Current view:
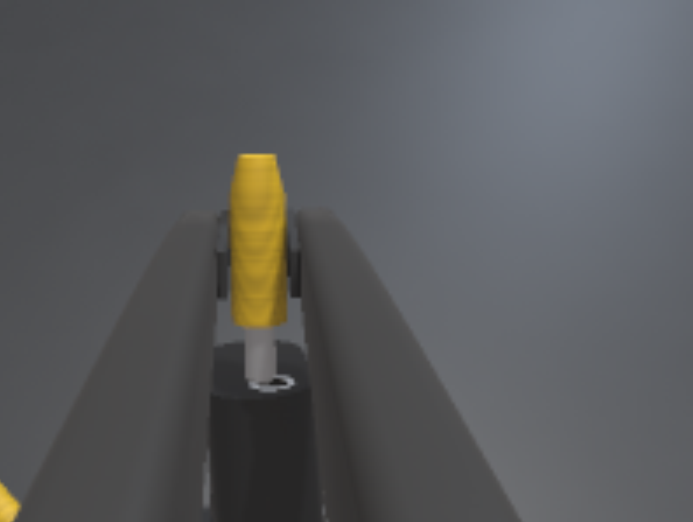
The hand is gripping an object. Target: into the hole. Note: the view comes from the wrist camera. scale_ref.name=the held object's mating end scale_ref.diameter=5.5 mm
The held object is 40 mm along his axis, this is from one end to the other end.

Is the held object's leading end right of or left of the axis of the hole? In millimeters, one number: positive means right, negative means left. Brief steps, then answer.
Leading end at (260, 380), hole at (272, 383)
Gap along the axis ≈ 3.8 mm
Pushed straight in, it lands at (262, 401)
Its miss has a component of 11.5 px left
Scale that way ≈ 5.43 px/mm
Offset = 11.5 / 5.43 = 2.1 mm
=> -2.1
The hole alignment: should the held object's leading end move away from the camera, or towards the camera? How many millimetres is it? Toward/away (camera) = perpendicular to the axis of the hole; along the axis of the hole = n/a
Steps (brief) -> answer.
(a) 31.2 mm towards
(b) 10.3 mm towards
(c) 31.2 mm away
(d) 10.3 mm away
Leading end at (260, 380), hole at (272, 383)
Gap along the axis ≈ 3.8 mm
Pushed straight in, it lands at (262, 401)
Its miss has a component of 17.4 px towards the camera
Scale that way ≈ 1.69 px/mm
Offset = 17.4 / 1.69 = 10.3 mm
=> d
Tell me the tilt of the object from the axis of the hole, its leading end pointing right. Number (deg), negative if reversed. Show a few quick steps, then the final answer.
Leading end at (260, 380)
30 mm back along its center line: (257, 213)
If it were straight, that would be at (248, 213)
The difference has a component of 8.5 px right
At about 5.75 px/mm, that's 8.5 / 5.75 = 1.5 mm
Its tail end leans asin(1.5 / 30) = 3° that way, so its leading end points left
=> -3
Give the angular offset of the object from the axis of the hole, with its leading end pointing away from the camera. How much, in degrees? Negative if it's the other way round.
2
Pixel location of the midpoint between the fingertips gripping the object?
(257, 230)
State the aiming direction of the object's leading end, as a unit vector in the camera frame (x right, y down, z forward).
[0.02, 0.99, 0.14]
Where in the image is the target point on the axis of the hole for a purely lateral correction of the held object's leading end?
(271, 363)
